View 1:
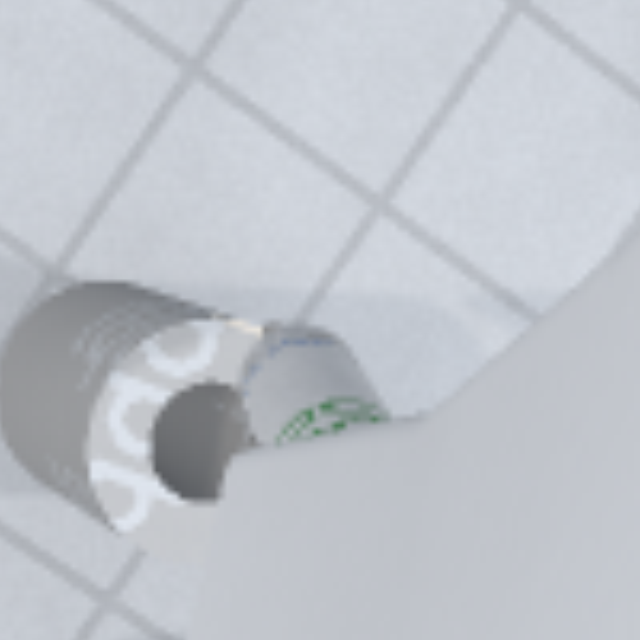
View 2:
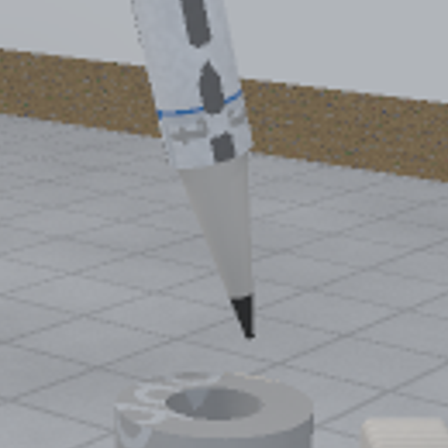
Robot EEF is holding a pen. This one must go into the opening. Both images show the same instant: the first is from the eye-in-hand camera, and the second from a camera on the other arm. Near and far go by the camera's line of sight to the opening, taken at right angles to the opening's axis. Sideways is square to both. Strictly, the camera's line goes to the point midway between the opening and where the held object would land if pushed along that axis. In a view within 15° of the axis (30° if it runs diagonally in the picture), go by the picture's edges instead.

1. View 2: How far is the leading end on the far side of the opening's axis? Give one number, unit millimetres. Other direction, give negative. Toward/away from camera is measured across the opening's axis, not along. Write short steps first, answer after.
View 2: leading end at [250, 337], opening at [214, 403]
View 1: leading end at [270, 327], opening at [208, 442]
Let g be the gap along the axis, d the offset away from view 2's camera, and s the offset to the right in view 2
s ≈ 3.3 mm
In view 2 it looks 6.8 mm out along the axis: 0.94 g + 0.33 d = 6.8
In view 1 it looks -9.8 mm across the axis (down is positive): -0.89 d - 0.45 s = -9.8
Solving: g = 4.0 mm, d = 9.3 mm
Answer: 9.3

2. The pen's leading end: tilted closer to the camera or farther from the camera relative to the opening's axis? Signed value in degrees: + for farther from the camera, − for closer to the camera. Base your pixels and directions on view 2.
5

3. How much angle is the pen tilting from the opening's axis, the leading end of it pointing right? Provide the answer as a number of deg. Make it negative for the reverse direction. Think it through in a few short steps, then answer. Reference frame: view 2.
Leading end at [250, 337]
30 mm back along its center line: [186, 42]
If it were straight, that would be at [263, 30]
The difference has a component of 76.3 px left
At about 10.72 px/mm, that's 76.3 / 10.72 = 7.1 mm
Its back end leans asin(7.1 / 30) = 14° that way, so its leading end points right
Answer: 14

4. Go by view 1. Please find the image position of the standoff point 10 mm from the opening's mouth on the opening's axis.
[251, 464]

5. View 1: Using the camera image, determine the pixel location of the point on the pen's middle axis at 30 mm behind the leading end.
[316, 420]

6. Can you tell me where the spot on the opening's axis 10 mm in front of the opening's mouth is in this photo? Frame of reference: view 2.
[217, 303]

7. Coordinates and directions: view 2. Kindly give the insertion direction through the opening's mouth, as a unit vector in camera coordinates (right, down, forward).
[-0.01, 0.92, 0.38]

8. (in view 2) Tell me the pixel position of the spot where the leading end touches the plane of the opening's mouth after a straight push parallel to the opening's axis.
[248, 374]

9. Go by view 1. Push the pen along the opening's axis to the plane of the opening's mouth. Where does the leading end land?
[252, 321]
